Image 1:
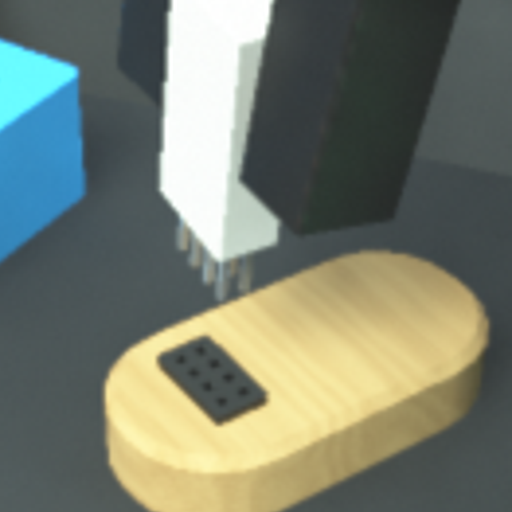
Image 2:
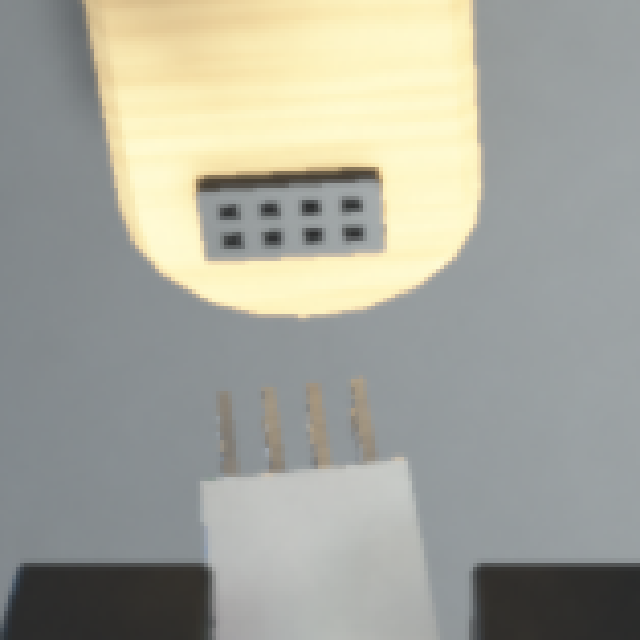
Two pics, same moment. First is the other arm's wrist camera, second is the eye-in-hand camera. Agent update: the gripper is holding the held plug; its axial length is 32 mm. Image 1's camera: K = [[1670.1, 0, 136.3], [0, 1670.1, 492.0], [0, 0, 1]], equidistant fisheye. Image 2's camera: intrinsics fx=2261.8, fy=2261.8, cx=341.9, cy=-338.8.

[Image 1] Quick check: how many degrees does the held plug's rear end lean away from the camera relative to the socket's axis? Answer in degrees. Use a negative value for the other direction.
-6

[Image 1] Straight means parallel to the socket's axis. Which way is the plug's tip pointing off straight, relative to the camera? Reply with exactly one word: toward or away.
away

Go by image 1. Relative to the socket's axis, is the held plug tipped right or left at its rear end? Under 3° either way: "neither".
right

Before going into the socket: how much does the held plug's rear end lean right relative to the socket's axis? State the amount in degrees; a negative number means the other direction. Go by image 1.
4

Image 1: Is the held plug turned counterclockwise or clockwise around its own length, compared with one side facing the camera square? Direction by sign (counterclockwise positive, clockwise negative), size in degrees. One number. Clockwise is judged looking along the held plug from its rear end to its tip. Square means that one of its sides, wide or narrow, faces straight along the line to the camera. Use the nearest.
33
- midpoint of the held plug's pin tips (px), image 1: (213, 268)
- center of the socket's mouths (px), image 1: (212, 374)
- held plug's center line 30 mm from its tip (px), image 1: (235, 14)
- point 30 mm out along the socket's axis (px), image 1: (211, 128)
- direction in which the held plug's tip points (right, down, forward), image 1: [-0.03, 0.62, 0.78]
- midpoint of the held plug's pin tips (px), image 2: (290, 404)
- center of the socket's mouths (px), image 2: (291, 223)
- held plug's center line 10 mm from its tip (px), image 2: (311, 556)
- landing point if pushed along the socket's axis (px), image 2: (292, 221)
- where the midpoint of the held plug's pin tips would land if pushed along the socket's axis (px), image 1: (213, 374)
